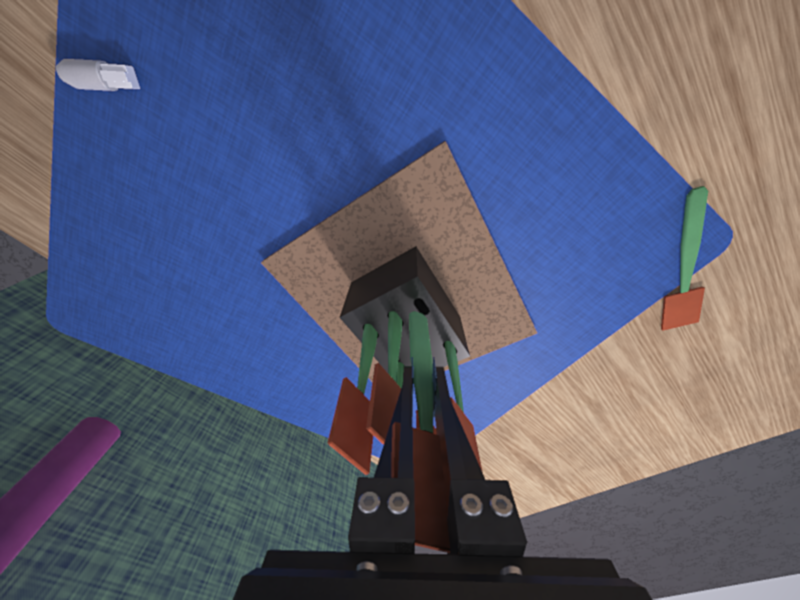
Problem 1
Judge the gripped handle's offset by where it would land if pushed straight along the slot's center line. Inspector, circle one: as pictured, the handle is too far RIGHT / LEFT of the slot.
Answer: Left
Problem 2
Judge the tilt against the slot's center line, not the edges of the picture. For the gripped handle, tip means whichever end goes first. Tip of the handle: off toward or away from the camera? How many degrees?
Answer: Away, 3°
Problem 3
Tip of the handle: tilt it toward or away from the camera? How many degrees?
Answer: Toward, 3°
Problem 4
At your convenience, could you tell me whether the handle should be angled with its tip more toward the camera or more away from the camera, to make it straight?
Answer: Toward
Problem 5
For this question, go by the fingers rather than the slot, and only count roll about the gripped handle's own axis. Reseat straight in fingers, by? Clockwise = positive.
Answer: -25°
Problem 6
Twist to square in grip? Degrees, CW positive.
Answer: -25°
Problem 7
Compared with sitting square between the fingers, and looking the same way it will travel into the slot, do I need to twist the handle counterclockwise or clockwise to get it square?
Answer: counterclockwise
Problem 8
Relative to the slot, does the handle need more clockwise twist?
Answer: Yes.
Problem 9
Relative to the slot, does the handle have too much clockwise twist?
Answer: No.
